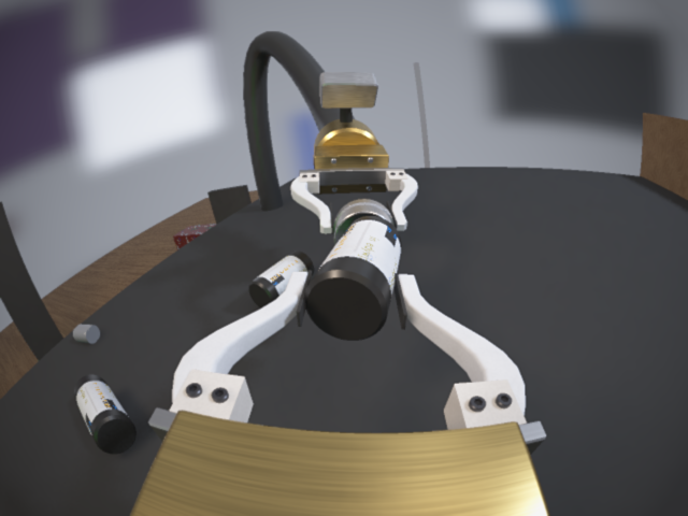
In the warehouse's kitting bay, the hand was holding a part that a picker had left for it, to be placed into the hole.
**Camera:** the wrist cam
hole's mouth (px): (364, 241)
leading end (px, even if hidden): (373, 242)
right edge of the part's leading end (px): (398, 242)
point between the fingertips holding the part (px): (352, 278)
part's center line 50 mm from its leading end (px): (355, 284)
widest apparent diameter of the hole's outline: 58 px
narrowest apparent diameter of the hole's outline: 53 px
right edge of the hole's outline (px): (393, 238)
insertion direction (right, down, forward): [0.05, -0.45, 0.89]
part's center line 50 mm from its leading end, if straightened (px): (378, 286)
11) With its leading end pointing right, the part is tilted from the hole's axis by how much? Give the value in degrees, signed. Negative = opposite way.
12
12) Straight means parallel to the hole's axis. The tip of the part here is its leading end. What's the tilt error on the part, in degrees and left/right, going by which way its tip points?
12° right
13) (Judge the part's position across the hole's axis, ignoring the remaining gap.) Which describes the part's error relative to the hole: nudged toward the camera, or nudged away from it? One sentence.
It's nudged toward the camera.
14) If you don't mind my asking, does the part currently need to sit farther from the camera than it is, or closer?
farther
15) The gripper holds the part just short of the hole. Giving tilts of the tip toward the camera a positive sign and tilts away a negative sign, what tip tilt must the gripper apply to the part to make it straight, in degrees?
+2°
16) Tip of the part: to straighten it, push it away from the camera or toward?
Toward
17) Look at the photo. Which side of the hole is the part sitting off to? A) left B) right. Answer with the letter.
B
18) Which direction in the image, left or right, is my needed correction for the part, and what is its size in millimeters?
Left, 5 mm
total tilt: 12°
